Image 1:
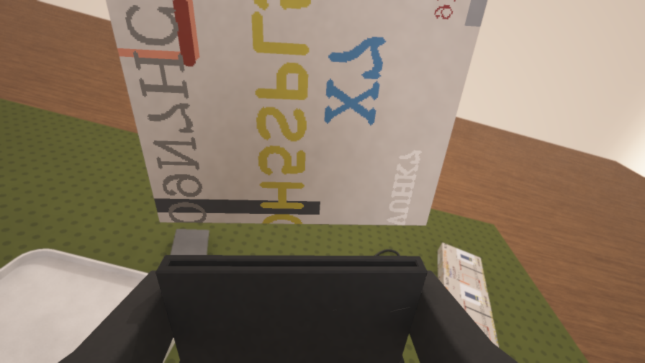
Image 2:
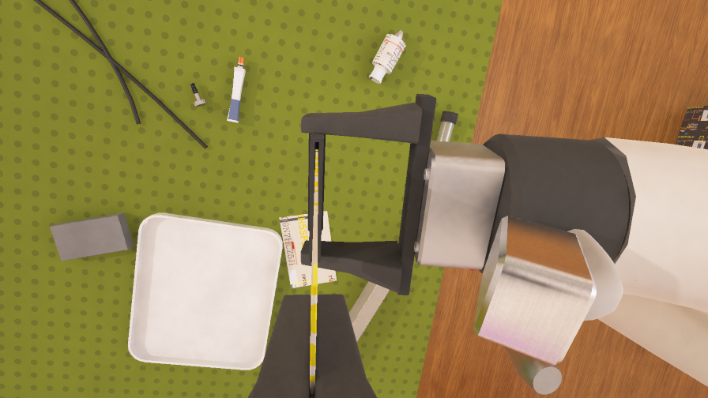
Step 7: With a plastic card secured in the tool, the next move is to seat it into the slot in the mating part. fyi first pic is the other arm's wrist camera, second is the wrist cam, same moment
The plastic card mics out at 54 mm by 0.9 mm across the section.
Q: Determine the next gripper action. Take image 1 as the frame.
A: It's lined up and straight, so slide it straight in.
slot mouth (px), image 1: [296, 262]
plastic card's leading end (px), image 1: [297, 223]
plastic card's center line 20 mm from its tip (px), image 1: [299, 130]
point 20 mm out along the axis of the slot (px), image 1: [298, 184]
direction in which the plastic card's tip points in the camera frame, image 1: [-0.06, 0.87, 0.49]
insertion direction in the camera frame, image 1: [-0.06, 0.87, 0.49]
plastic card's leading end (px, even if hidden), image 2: [315, 215]
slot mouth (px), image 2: [315, 204]
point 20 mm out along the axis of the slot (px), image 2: [315, 224]
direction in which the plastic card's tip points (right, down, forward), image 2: [-0.10, -0.36, 0.93]
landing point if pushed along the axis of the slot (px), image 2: [315, 204]
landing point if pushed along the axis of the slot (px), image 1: [296, 262]
